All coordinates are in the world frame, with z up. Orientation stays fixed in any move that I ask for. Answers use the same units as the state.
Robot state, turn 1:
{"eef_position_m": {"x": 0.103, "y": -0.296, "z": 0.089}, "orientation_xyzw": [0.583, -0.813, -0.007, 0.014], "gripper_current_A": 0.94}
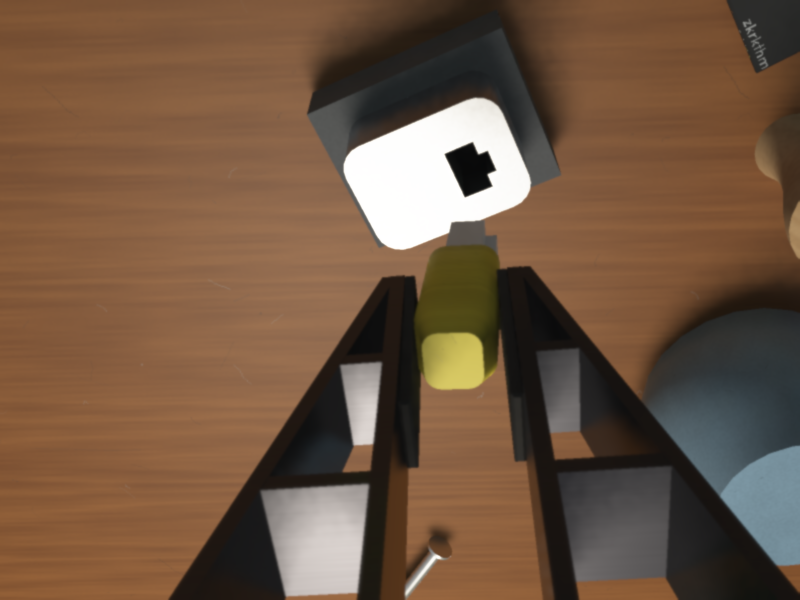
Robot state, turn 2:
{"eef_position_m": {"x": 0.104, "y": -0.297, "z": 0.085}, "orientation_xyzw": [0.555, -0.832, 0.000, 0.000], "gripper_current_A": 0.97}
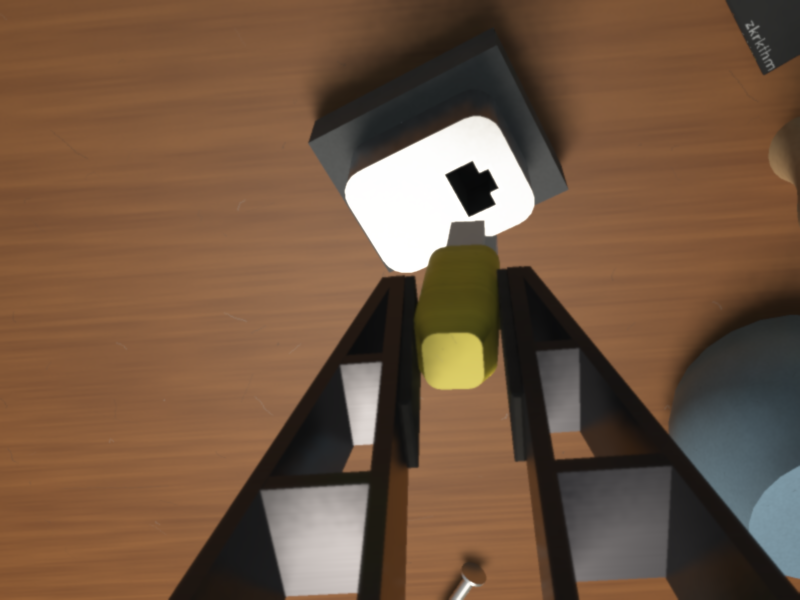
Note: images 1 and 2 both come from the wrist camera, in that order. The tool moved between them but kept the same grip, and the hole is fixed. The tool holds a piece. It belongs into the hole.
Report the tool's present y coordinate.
-0.297 m
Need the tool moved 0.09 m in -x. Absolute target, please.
{"x": 0.014, "y": -0.297, "z": 0.085}
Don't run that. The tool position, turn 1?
{"x": 0.103, "y": -0.296, "z": 0.089}
